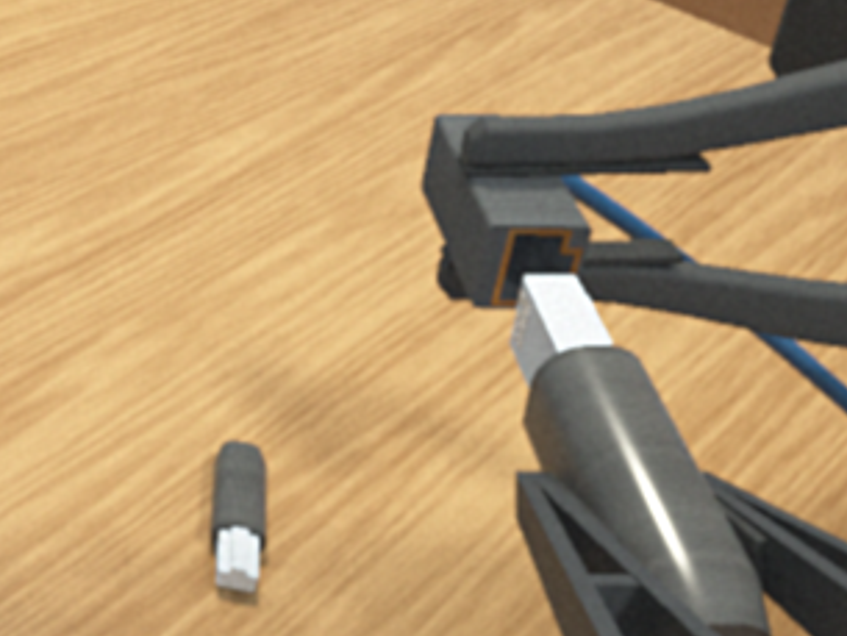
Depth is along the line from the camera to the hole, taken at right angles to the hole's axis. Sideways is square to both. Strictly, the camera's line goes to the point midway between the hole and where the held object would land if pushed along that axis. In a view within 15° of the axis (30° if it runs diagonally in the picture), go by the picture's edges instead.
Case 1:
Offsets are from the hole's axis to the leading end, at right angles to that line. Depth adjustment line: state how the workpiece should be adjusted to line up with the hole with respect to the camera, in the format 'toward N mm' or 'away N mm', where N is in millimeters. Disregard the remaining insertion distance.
away 3.3 mm

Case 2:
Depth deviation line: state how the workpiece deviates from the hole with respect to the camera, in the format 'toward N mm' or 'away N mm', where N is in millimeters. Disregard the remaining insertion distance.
toward 3.3 mm

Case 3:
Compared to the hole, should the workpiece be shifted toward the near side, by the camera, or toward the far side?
Toward the far side, 3.3 mm.

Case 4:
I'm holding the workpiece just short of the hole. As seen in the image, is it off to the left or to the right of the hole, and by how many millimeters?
To the left, 1.3 mm
